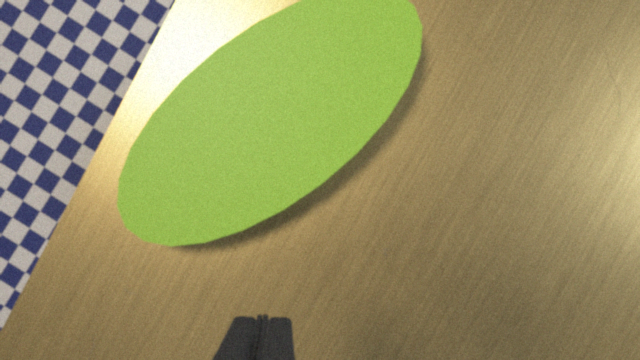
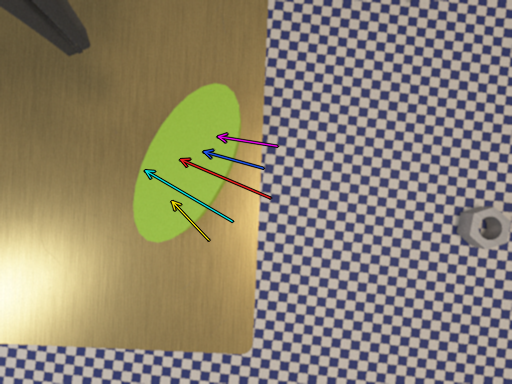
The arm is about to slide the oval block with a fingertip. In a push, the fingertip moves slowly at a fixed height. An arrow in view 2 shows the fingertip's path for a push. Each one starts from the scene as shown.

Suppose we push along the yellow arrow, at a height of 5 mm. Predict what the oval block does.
It slides, and turns clockwise by about 25° (seen from above).

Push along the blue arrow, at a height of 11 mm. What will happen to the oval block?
It slides, and turns counterclockwise by about 25° (seen from above).

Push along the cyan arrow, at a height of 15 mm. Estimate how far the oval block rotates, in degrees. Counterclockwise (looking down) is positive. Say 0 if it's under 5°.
-50
